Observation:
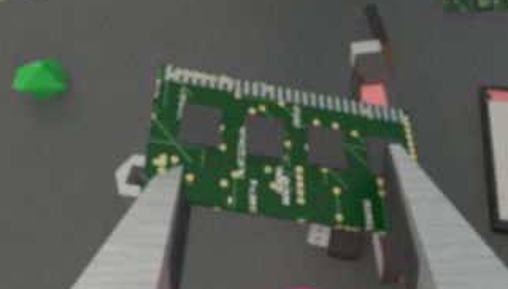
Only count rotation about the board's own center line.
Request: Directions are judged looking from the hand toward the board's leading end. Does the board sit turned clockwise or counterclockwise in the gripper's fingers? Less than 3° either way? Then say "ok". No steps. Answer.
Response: clockwise

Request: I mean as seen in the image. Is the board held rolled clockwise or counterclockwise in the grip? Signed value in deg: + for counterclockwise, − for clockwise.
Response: -17
